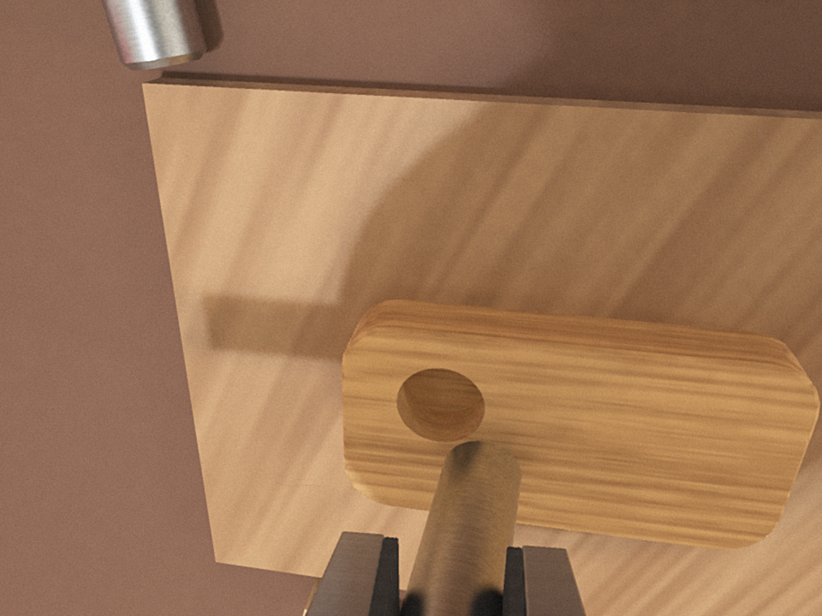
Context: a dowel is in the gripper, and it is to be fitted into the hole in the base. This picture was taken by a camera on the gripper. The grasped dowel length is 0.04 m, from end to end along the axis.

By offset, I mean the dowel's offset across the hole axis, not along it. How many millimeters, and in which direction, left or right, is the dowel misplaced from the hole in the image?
9 mm, right
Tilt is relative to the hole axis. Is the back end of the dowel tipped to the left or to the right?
left
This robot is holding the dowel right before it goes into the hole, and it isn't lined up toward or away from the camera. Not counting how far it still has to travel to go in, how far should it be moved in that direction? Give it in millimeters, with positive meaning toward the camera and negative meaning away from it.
+8 mm
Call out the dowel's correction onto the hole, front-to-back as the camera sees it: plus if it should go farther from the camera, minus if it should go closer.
-8 mm
